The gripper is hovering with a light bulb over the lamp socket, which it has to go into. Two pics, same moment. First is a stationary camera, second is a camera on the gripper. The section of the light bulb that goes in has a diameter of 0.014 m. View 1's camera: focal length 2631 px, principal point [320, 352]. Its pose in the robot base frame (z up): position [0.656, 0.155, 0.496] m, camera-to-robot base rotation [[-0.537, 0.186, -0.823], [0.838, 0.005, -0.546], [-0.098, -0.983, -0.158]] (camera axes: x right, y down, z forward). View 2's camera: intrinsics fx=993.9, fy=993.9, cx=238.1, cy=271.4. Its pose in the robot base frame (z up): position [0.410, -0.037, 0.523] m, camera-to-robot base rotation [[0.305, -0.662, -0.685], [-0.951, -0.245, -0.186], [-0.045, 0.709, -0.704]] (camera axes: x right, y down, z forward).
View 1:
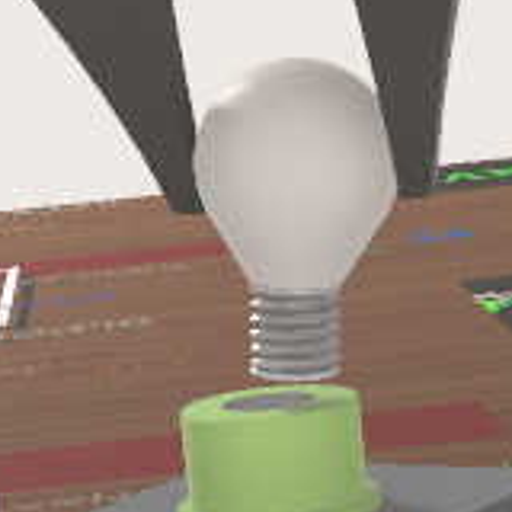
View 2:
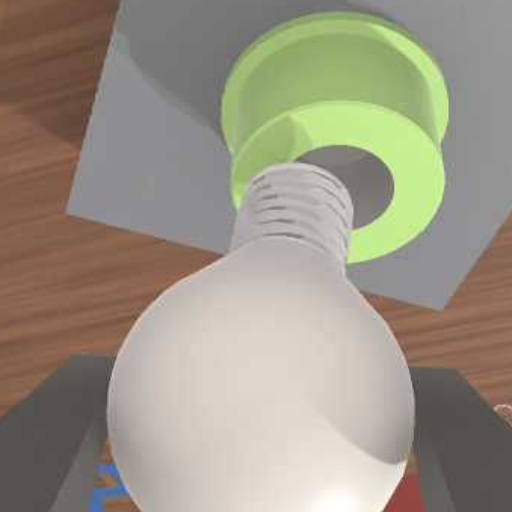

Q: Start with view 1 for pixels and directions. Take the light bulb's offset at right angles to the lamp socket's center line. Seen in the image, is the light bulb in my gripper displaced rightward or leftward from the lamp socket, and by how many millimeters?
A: Rightward, 4.3 mm

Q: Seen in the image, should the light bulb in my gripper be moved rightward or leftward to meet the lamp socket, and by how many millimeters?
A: Leftward, 4.3 mm

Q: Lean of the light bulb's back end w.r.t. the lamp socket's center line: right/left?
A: Right

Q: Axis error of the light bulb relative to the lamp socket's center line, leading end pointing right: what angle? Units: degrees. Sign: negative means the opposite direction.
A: -6

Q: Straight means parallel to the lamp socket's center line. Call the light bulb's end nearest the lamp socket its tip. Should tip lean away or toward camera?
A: toward

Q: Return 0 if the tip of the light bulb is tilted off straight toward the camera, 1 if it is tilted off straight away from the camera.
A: 1

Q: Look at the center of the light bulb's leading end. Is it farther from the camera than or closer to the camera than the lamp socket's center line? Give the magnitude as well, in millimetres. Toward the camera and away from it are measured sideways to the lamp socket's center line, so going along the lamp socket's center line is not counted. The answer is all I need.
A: Closer, 2.9 mm

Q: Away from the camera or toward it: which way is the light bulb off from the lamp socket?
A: toward
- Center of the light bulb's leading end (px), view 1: [294, 373]
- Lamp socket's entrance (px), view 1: [268, 401]
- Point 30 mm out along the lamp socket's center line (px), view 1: [248, 205]
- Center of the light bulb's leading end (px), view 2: [297, 203]
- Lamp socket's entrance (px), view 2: [336, 190]
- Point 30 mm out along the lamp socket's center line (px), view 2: [343, 375]
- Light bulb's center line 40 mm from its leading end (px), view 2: [247, 478]
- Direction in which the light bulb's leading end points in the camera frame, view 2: [0.16, -0.70, 0.70]
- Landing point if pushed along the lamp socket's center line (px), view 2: [297, 180]
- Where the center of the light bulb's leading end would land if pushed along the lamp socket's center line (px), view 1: [297, 402]
